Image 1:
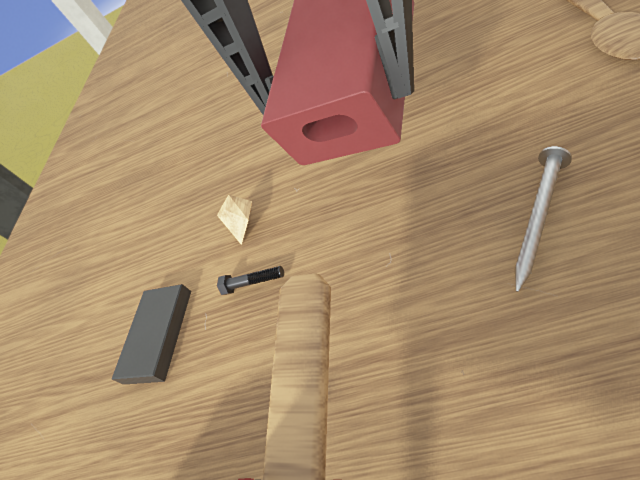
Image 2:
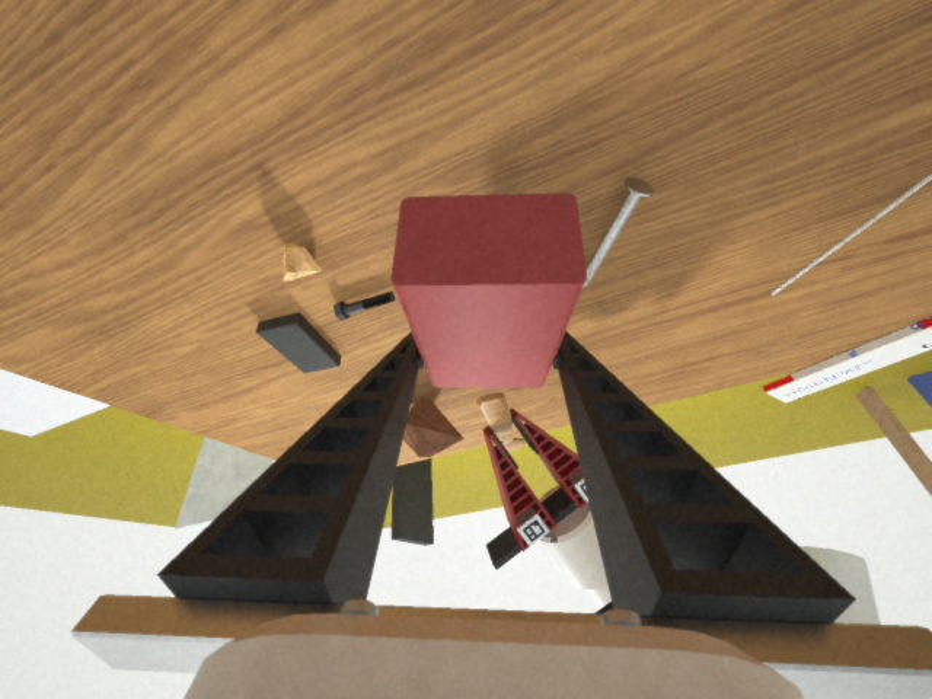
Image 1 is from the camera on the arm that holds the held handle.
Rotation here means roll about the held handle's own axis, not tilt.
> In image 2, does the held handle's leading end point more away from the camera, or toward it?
Toward

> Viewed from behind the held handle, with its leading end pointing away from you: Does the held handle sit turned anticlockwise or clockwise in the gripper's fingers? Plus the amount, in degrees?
Anticlockwise, 23°

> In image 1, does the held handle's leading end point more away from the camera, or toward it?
Away

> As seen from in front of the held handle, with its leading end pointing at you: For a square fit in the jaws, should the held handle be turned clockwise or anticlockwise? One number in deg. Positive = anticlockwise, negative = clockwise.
23

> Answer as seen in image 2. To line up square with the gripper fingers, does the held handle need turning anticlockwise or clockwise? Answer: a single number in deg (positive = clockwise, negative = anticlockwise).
-23
